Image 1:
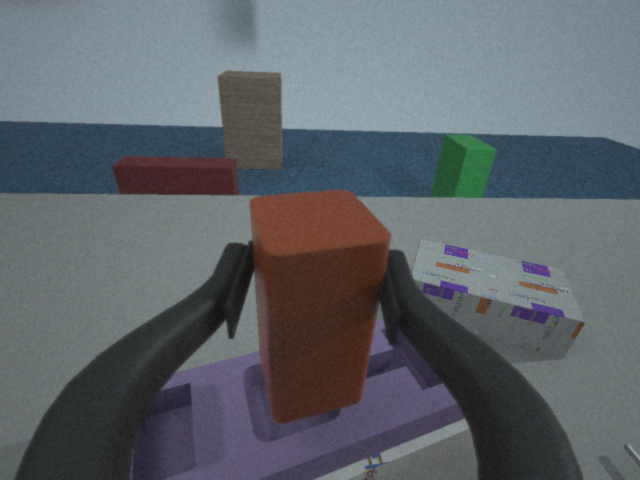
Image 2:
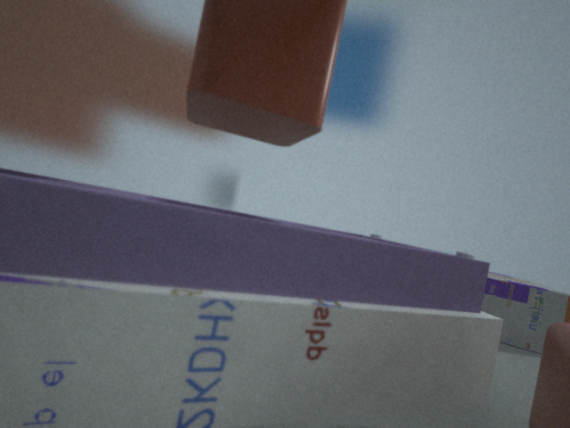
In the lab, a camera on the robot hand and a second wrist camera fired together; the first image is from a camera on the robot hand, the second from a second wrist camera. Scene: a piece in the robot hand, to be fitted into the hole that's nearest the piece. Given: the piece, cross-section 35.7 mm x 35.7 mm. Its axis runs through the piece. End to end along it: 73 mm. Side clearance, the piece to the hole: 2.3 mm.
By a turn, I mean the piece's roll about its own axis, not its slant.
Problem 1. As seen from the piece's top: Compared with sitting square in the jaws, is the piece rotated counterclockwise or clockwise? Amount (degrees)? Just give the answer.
18° counterclockwise

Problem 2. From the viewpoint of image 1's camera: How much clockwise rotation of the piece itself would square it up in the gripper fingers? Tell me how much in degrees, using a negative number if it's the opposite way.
18
